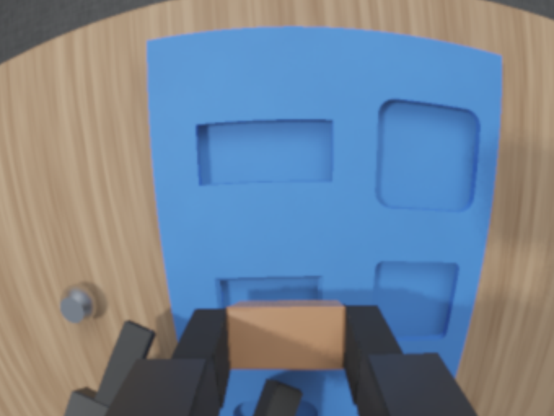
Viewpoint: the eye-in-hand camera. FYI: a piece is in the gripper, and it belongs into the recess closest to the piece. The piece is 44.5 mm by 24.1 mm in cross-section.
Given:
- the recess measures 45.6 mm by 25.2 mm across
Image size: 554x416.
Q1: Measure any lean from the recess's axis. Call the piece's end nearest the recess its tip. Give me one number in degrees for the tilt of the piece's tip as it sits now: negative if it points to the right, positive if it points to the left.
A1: -4°
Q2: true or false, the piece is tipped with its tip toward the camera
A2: false
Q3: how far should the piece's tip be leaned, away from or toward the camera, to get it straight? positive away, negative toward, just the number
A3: -21°
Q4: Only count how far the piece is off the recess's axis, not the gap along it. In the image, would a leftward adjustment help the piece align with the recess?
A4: Yes
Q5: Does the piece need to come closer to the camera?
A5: Yes.
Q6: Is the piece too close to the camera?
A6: No.
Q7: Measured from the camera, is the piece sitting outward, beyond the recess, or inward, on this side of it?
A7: Outward
